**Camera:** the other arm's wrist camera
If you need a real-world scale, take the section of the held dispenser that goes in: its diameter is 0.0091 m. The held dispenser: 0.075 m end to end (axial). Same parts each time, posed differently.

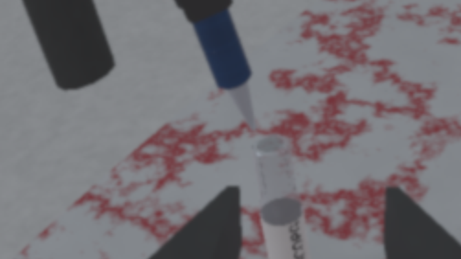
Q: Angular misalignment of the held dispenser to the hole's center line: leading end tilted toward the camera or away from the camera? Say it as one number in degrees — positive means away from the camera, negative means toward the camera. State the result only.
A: 1
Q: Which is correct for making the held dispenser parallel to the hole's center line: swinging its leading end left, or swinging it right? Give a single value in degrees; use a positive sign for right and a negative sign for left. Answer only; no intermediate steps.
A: -10
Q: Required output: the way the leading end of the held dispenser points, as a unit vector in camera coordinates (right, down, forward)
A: [0.24, 0.78, 0.58]

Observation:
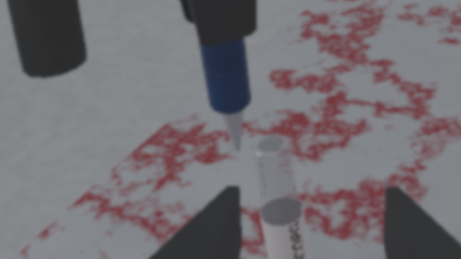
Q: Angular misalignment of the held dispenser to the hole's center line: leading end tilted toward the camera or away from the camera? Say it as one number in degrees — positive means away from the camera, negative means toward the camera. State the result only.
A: 12
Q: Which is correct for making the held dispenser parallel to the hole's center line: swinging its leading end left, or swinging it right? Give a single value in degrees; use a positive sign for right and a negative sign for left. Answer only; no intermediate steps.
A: 2
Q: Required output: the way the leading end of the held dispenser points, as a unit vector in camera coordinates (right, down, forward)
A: [-0.01, 0.70, 0.72]

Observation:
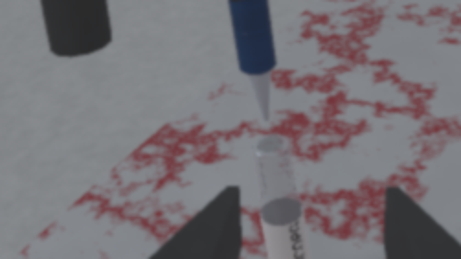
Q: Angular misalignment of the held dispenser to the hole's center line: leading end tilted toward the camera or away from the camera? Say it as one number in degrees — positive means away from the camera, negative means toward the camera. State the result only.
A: 0
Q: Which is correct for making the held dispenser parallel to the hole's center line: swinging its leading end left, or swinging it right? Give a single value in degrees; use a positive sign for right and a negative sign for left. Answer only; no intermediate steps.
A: 0
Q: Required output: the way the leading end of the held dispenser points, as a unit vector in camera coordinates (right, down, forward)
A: [0.07, 0.82, 0.56]

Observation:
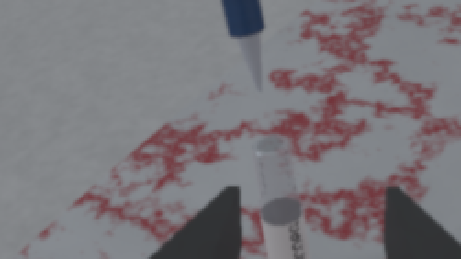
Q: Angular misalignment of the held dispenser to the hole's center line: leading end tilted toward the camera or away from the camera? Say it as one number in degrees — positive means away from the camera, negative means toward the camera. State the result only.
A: -15
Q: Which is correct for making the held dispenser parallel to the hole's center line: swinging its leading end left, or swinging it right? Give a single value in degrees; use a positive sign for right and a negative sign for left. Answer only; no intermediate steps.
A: -3
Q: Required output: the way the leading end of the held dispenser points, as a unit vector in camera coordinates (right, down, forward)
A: [0.17, 0.92, 0.34]
